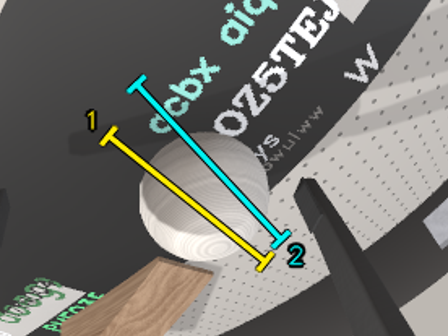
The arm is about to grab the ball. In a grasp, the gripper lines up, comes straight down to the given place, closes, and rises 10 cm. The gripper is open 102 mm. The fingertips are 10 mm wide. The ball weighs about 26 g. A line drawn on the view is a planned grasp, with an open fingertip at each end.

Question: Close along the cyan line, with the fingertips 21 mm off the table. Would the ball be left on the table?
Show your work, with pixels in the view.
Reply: Open fingertips: (136, 84) and (280, 239)
Way in: clear.
The fingers overlap it by 22 mm from their tips.
Width at the pads: 42 mm
Once gripped, the pads press on it about 20° from head-on.
Weight: about 26 g
Center of mass: (204, 196), 9 mm horizontally from the middle of where it's gripped
The pads can hold that.
Answer: No
